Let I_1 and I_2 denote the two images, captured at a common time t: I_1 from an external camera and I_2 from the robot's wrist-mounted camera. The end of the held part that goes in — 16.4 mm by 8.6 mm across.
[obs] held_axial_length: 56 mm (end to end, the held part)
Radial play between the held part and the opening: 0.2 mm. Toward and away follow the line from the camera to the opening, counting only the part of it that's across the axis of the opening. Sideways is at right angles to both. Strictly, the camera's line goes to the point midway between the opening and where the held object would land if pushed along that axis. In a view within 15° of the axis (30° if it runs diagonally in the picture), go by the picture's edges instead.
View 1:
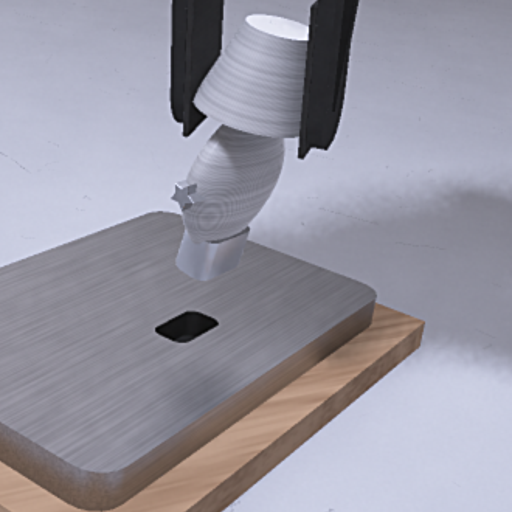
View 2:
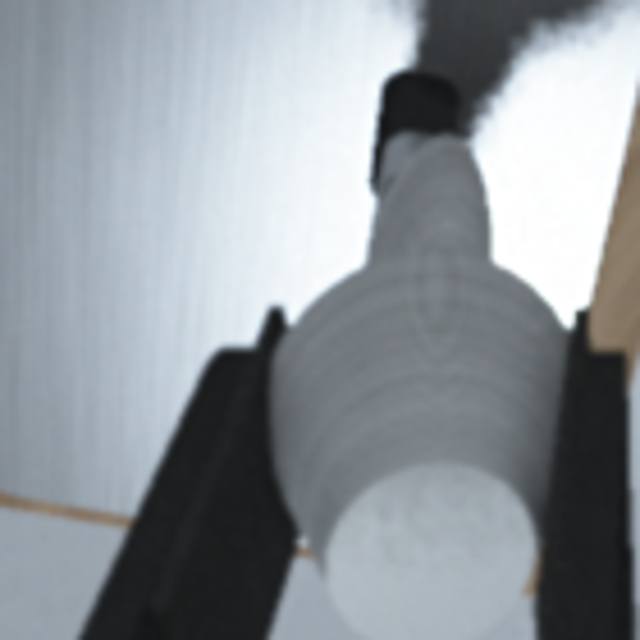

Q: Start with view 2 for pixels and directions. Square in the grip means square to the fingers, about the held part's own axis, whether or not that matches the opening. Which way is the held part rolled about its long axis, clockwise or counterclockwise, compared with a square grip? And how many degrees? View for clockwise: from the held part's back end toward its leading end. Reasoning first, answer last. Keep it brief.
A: Across its leading end, its midline runs from (375, 198) to (455, 212)
Square in the fingers, that would run from (375, 209) to (456, 203)
So it's rolled about 16° clockwise
Final answer: Clockwise, 16 deg
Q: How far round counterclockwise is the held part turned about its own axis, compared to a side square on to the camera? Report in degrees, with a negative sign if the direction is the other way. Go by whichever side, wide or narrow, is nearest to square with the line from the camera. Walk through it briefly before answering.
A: Across its leading end, its midline runs from (375, 198) to (455, 212)
Square to the camera, that would run from (375, 206) to (456, 205)
So it's rolled about 13° clockwise
Final answer: -13
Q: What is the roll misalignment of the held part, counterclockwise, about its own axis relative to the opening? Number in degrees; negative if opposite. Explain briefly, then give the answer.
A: Across its leading end, its midline runs from (375, 198) to (455, 212)
Matched to the opening, that would run from (375, 200) to (456, 211)
So it's rolled about 2° clockwise
Final answer: -2
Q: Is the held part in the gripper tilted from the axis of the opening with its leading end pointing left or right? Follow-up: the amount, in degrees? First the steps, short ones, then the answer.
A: Leading end at (416, 206)
50 mm back along its center line: (429, 507)
If it were straight, that would be at (315, 492)
The difference has a component of 112.4 px right
At about 14.02 px/mm, that's 112.4 / 14.02 = 8.0 mm
Its back end leans asin(8.0 / 50) = 9° that way, so its leading end points left
Final answer: Left, 9 deg
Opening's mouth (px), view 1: (187, 326)
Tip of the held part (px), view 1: (206, 265)
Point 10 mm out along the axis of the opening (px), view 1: (193, 286)
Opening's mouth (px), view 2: (413, 143)
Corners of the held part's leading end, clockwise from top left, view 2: (389, 128), (471, 144), (441, 278), (362, 265)
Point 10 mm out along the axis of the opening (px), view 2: (399, 178)
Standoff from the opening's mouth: 16.1 mm
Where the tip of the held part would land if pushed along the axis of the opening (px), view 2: (436, 146)
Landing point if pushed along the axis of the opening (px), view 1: (197, 330)
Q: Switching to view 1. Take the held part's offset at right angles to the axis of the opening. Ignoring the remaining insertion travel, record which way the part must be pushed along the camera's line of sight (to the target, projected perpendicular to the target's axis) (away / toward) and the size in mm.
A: Away, 1.2 mm
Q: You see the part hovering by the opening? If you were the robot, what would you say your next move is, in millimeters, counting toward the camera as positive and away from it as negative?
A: -1.2 mm
